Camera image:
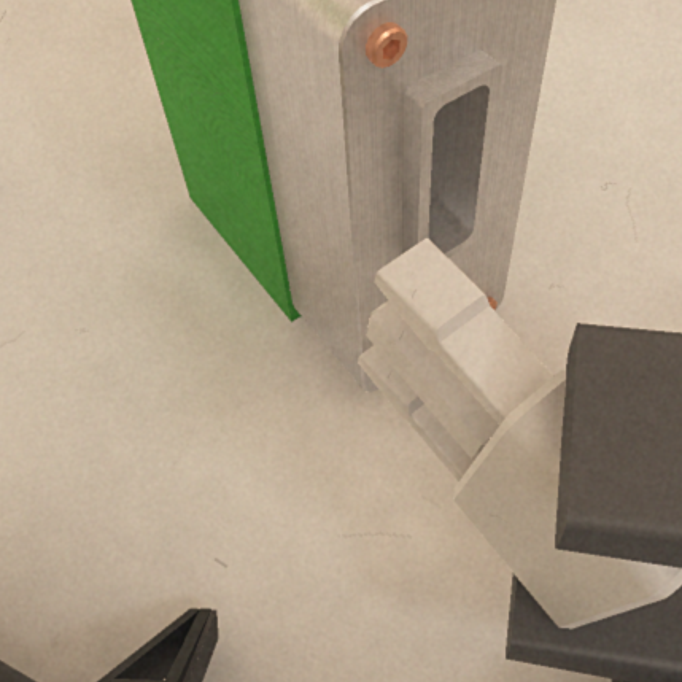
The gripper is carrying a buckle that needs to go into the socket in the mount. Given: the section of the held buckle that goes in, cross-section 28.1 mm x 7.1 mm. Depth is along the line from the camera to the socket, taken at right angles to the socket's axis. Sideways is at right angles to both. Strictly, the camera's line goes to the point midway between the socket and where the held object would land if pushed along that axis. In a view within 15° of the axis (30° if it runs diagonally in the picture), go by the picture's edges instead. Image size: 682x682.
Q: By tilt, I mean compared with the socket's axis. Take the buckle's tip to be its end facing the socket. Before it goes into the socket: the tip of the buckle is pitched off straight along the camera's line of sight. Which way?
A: Toward the lens
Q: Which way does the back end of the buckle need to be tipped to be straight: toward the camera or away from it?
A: The back end needs to be tipped toward the camera.
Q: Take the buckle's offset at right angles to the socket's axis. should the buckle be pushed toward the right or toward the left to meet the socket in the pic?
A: toward the right
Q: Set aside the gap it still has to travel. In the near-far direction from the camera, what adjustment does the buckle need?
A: Move it farther from the camera.
